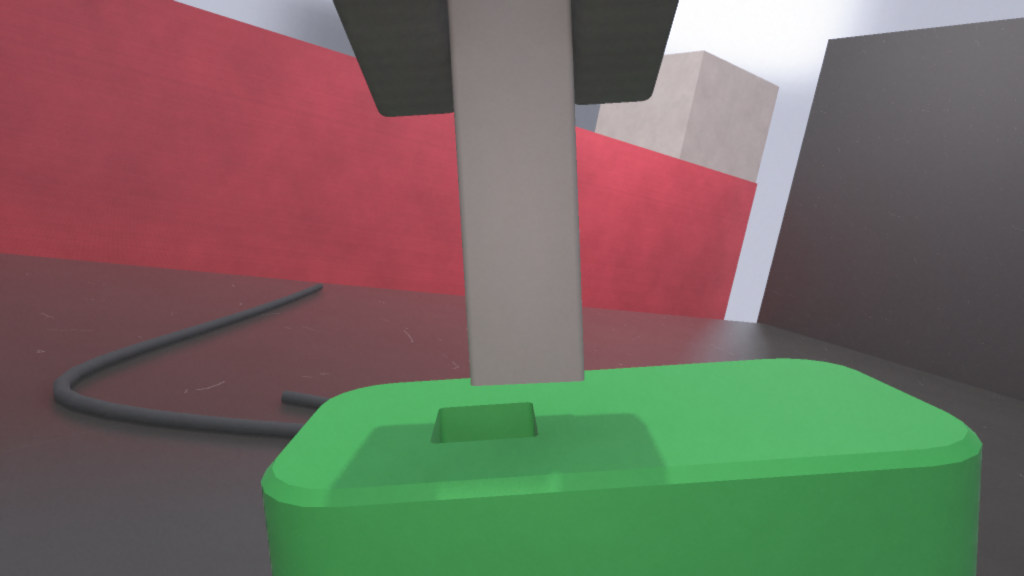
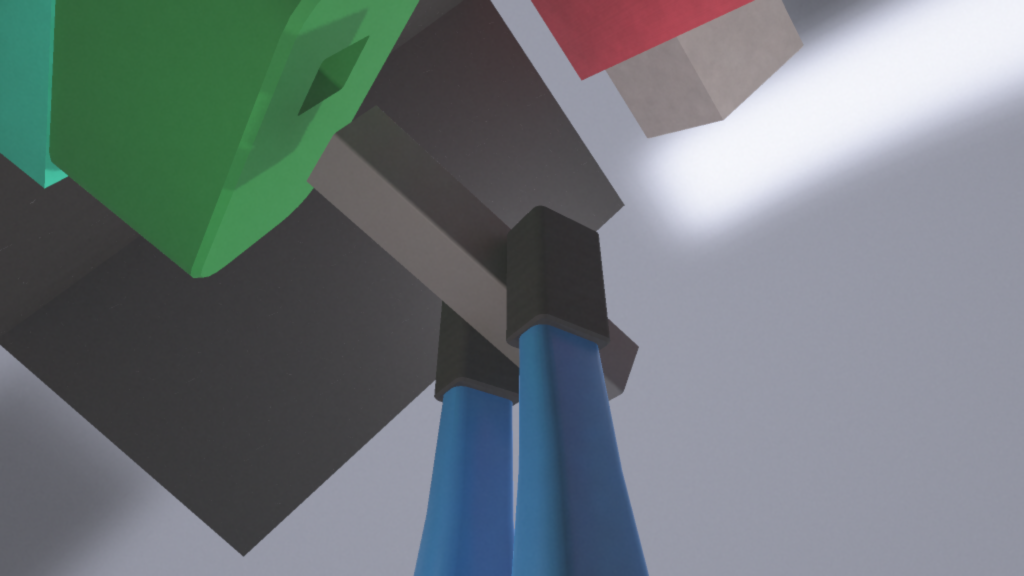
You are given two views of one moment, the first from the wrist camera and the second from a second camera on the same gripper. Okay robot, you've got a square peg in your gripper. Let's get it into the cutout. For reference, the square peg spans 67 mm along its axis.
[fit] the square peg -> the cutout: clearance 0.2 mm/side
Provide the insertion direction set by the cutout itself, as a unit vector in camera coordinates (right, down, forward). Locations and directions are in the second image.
[-0.74, -0.66, -0.14]

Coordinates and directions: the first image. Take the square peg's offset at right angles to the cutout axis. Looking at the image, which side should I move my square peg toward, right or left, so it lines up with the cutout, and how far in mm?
Left, 6.0 mm

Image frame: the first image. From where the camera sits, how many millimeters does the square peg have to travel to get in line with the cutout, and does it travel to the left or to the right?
6.0 mm, to the left

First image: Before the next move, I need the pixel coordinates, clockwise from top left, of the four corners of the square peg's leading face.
(477, 357), (575, 353), (585, 381), (470, 386)

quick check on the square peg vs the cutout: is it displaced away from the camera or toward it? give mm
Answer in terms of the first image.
toward the camera, 5.3 mm

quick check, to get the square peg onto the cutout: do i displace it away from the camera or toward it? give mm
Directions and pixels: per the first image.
away from the camera, 5.3 mm

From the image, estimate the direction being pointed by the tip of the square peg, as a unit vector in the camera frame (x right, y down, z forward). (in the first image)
[0.05, 0.99, 0.14]

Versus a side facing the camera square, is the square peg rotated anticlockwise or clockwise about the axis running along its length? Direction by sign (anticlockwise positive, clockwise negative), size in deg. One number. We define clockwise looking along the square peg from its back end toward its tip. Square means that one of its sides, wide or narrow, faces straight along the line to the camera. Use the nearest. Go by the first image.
0

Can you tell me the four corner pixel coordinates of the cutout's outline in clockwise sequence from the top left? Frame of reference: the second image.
(322, 60), (370, 34), (342, 88), (296, 117)

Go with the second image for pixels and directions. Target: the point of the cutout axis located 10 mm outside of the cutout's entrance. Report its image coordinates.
(377, 115)

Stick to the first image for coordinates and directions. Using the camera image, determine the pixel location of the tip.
(526, 368)

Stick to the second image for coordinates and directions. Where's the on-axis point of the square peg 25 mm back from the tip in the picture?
(446, 237)

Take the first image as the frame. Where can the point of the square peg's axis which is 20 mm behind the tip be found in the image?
(519, 211)

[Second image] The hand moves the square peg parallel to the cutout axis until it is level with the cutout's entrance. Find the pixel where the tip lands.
(304, 109)

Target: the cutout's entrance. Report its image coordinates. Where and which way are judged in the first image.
(485, 421)

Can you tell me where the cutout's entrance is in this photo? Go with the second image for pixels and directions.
(333, 75)

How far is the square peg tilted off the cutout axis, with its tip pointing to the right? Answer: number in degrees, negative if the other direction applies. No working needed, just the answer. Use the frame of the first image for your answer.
0

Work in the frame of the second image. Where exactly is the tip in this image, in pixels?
(341, 143)

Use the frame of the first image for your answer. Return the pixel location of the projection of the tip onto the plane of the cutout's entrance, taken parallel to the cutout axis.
(530, 432)

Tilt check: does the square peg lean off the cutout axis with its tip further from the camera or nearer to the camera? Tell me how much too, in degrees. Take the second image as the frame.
0°
